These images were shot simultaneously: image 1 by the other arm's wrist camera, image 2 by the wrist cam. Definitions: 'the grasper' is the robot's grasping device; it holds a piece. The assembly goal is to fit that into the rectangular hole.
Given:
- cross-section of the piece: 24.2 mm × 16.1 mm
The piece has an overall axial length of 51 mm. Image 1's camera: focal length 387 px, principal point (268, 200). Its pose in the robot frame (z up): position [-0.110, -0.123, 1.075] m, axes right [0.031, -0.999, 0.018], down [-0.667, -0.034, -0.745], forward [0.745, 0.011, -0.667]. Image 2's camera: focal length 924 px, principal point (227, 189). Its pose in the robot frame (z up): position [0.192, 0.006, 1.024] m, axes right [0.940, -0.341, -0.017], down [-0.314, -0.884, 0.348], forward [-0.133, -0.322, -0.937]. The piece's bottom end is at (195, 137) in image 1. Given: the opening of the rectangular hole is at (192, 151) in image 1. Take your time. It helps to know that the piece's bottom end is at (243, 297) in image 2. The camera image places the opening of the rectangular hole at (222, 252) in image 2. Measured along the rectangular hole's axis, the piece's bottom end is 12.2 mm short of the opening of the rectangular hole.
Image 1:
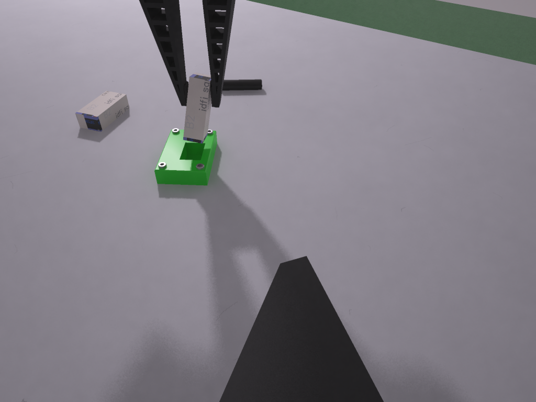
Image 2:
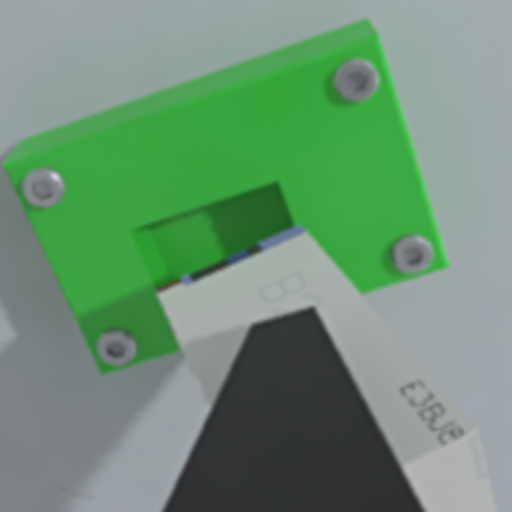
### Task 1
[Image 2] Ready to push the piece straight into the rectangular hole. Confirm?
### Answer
No. Swing the piece's rear end 18.3 degrees left and 3.3 degrees closer to the camera, pivoting on its tip. Move the piece 4 mm left and 2 mm closer to the camera. Then push it straight in.
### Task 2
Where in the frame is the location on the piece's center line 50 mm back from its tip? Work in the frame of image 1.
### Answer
(202, 77)
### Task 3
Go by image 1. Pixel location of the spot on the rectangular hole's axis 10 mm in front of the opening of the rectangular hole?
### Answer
(191, 141)
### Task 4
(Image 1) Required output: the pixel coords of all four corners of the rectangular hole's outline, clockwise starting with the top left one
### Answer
(185, 142), (205, 143), (200, 160), (179, 159)
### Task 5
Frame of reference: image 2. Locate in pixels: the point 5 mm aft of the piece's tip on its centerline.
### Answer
(254, 314)
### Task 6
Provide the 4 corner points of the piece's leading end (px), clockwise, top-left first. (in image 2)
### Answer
(155, 289), (300, 224), (325, 305), (189, 369)
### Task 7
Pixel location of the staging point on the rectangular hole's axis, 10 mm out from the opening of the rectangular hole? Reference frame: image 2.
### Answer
(220, 278)
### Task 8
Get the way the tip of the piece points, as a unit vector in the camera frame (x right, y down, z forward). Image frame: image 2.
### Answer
[-0.30, -0.39, 0.87]
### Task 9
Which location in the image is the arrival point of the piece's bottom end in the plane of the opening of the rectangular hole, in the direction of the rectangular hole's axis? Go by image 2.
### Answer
(243, 264)
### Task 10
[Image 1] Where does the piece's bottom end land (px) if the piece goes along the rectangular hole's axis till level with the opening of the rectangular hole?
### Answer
(197, 149)
